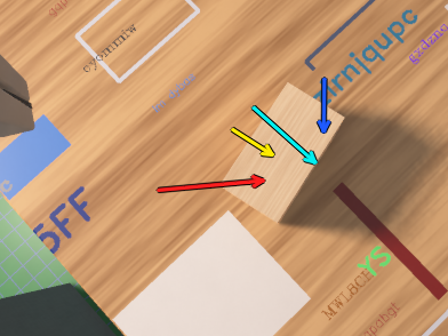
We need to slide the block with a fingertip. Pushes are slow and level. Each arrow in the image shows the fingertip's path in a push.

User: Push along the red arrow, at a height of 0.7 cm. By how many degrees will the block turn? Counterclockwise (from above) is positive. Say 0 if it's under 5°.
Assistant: 21
